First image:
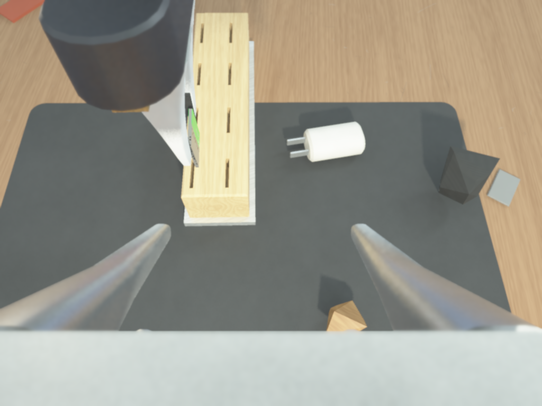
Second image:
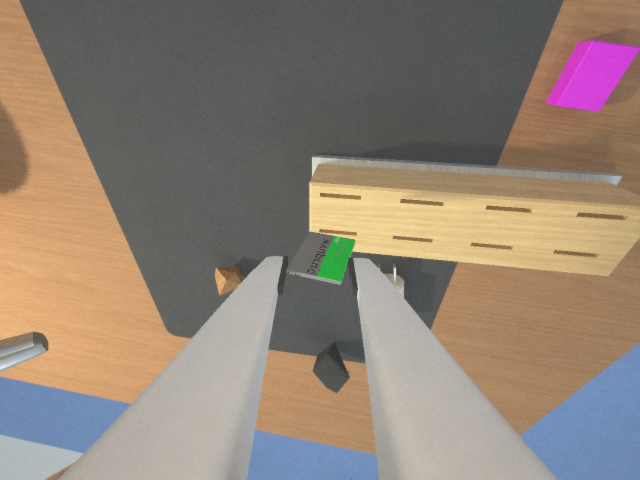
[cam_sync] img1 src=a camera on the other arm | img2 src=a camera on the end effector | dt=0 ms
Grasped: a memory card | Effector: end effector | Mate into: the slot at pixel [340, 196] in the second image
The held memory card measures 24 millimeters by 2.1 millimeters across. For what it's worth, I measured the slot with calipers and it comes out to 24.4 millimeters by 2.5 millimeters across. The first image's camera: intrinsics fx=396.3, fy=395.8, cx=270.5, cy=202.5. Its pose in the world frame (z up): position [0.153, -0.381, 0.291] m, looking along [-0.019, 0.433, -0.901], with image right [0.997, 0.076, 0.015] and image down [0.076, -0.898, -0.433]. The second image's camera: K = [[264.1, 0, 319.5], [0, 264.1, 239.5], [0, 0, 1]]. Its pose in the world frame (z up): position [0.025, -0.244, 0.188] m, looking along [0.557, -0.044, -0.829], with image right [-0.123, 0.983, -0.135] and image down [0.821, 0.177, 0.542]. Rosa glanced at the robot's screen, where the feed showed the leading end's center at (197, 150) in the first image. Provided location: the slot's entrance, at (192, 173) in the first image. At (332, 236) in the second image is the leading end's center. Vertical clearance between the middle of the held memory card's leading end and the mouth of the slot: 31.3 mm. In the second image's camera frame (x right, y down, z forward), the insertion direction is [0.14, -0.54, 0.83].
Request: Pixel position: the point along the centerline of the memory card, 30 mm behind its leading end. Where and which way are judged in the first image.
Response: (190, 128)
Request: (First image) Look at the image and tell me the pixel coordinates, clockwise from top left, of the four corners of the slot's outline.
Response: (191, 158), (194, 158), (192, 188), (189, 188)
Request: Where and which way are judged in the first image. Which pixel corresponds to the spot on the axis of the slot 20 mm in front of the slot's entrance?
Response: (187, 158)
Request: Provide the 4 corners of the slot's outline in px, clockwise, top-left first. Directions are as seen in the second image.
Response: (320, 192), (361, 196), (361, 199), (320, 196)
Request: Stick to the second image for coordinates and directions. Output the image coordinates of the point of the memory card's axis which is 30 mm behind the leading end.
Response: (314, 274)
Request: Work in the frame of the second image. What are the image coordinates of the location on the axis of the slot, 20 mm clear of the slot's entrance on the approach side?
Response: (337, 211)
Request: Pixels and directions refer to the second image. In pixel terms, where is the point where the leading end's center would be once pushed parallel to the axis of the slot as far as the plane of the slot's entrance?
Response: (337, 209)
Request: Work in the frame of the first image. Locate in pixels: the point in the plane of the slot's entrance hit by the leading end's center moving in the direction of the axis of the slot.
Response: (204, 174)
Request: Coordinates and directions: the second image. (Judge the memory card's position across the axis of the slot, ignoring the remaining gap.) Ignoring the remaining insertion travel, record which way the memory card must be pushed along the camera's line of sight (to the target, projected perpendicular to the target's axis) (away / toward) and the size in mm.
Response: Toward, 8.9 mm
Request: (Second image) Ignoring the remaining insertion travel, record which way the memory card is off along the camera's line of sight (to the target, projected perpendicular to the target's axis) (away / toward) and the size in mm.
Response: Away, 8.9 mm
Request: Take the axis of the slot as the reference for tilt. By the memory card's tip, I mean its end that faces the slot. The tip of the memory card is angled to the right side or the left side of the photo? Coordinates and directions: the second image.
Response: It is angled to the right side.
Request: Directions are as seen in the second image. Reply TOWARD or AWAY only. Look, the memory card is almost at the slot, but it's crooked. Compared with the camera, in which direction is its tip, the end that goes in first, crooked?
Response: TOWARD
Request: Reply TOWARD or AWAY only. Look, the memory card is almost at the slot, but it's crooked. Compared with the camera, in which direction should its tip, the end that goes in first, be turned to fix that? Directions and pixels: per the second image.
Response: AWAY
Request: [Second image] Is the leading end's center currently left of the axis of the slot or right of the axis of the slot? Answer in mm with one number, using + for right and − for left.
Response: -0.5
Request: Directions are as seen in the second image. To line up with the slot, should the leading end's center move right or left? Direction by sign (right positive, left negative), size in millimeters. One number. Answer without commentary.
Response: 0.5
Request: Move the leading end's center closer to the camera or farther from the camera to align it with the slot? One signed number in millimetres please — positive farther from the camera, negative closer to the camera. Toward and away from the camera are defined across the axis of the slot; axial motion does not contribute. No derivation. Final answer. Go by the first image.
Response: 3.9
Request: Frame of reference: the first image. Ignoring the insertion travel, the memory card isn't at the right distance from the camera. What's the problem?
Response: It's too close to the camera.
